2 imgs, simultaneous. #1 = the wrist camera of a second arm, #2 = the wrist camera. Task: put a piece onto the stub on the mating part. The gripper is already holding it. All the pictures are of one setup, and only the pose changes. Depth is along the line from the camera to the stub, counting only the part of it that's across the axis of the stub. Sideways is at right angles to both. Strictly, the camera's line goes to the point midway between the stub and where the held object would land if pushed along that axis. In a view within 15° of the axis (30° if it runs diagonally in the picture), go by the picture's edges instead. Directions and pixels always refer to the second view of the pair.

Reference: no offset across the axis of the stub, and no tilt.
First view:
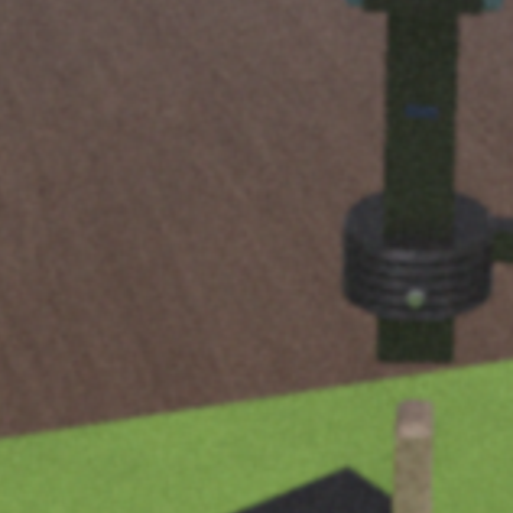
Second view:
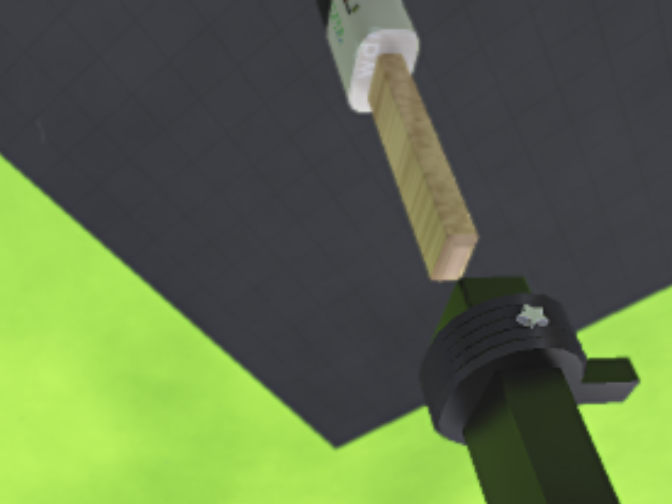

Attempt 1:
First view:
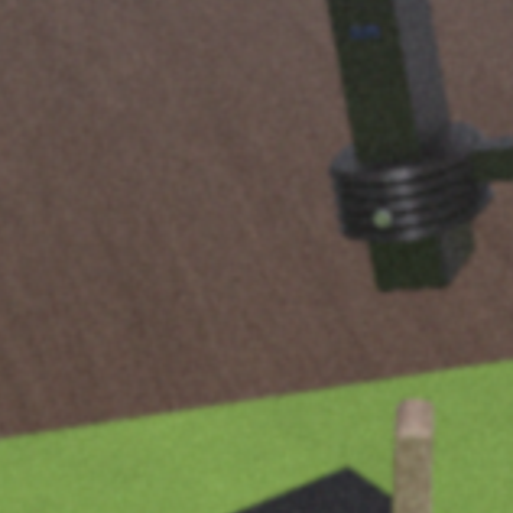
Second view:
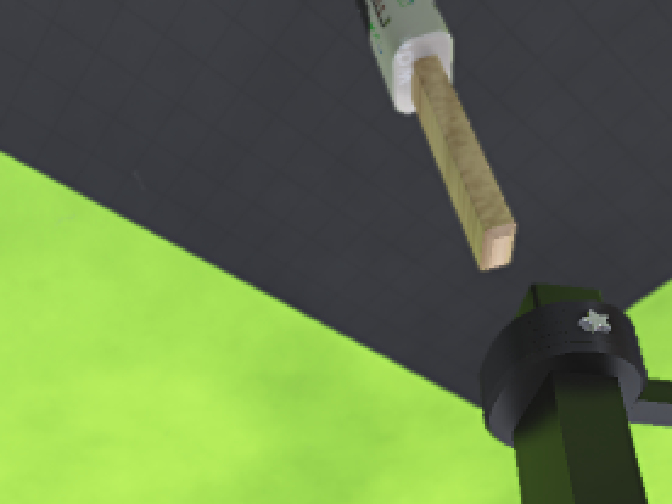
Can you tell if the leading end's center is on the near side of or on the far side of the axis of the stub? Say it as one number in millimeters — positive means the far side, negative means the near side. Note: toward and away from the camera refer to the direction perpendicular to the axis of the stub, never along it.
-2

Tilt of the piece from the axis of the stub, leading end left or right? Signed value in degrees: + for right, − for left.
+8

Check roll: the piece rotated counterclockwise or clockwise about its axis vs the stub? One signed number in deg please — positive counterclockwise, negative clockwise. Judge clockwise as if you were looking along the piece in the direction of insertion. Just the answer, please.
-16
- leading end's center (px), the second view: (546, 321)
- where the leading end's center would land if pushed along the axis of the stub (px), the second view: (508, 237)

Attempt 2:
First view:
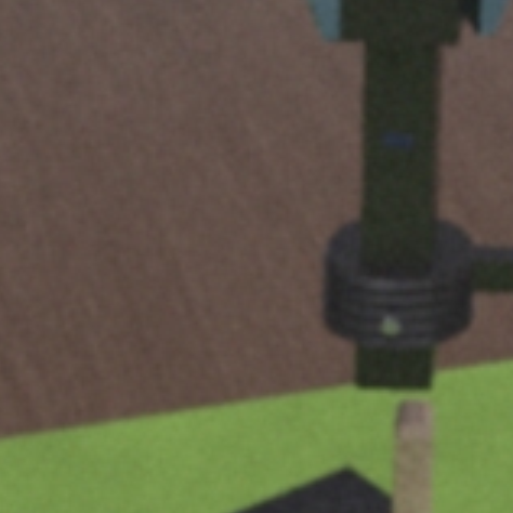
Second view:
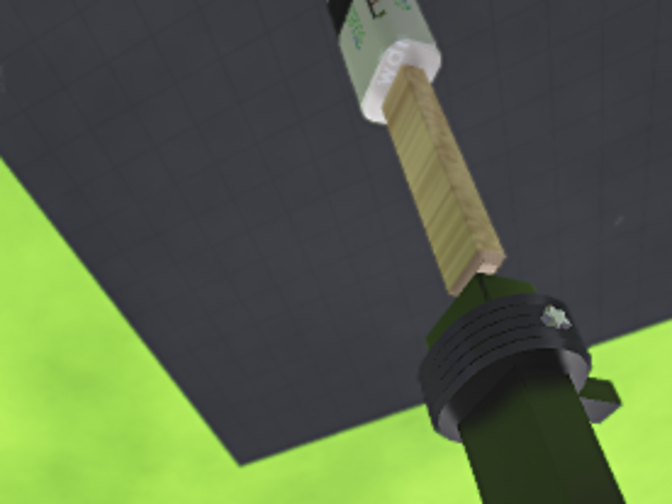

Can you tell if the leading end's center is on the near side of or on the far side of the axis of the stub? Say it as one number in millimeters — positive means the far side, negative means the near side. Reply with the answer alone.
-2

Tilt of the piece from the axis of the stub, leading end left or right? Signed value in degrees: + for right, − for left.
0

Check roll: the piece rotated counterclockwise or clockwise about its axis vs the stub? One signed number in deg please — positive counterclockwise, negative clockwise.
-3
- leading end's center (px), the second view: (476, 312)
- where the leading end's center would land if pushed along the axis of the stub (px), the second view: (464, 280)
